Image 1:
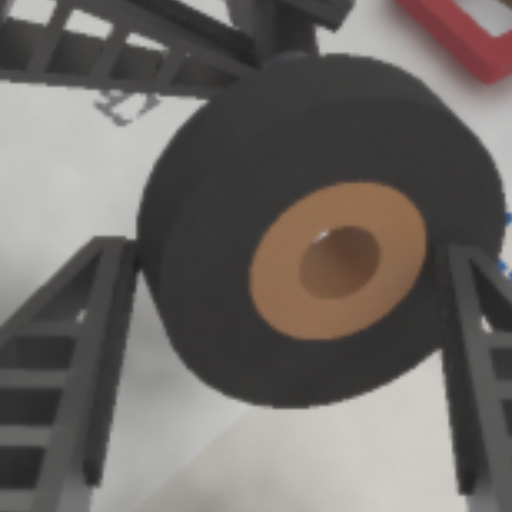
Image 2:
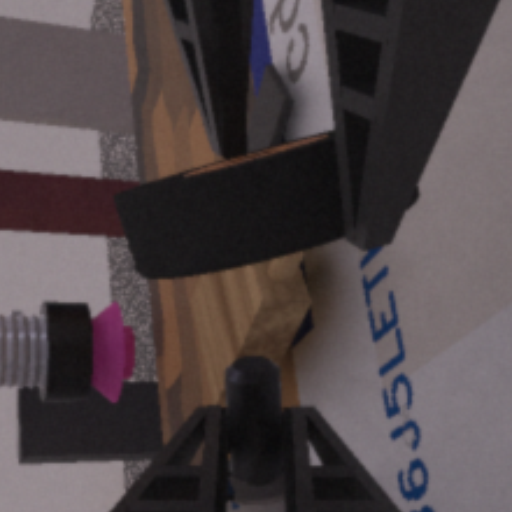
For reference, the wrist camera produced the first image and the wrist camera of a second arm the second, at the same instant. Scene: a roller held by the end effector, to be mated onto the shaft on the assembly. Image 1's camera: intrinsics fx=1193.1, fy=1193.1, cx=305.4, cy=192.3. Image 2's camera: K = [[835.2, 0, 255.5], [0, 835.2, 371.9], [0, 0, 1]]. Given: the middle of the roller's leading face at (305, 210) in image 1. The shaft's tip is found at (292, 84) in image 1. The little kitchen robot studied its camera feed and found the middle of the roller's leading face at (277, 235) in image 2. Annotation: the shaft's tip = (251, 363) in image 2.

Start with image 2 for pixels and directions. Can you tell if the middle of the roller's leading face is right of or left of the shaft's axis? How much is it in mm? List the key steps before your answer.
Leading end at (277, 235), shaft at (251, 363)
Gap along the axis ≈ 20.0 mm
Pushed straight on, it lands at (281, 356)
Its miss has a component of 30.0 px right
Scale that way ≈ 6.3 px/mm
Offset = 30.0 / 6.3 = 4.8 mm
=> 4.8 mm right

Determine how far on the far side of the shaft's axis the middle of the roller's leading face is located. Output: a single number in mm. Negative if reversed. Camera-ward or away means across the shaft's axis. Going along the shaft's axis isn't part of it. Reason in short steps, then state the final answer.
Image 2: leading end at (277, 235), shaft at (251, 363)
Image 1: leading end at (305, 210), shaft at (292, 84)
Let g be the gap along the axis, d the offset away from image 2's camera, and s the offset to the right in image 2
s ≈ 4.8 mm
In image 2 it looks 18.9 mm out along the axis: 0.9 g + 0.43 d - 0.01 s = 18.9
In image 1 it looks -0.8 mm across the axis (right is positive): 0.83 d - 0.56 s = -0.8
Solving: g = 20.0 mm, d = 2.3 mm
=> +2.3

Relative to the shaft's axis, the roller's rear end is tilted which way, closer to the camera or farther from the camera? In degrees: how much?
10° farther

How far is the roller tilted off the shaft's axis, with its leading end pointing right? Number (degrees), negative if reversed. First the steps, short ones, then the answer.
Leading end at (277, 235)
10 mm back along its center line: (259, 169)
If it were straight, that would be at (274, 168)
The difference has a component of 14.8 px left
At about 6.9 px/mm, that's 14.8 / 6.9 = 2.1 mm
Its rear end leans asin(2.1 / 10) = 12° that way, so its leading end points right
=> +12
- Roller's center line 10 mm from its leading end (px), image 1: (333, 254)
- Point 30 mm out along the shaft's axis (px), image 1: (315, 231)
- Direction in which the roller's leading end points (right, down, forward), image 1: [-0.34, -0.50, 0.80]
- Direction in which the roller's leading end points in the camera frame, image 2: [0.26, 0.92, 0.28]
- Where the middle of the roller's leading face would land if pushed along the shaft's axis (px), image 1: (291, 116)

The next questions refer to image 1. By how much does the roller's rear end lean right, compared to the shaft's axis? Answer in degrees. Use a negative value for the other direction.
+15

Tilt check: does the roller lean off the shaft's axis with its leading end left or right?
Left
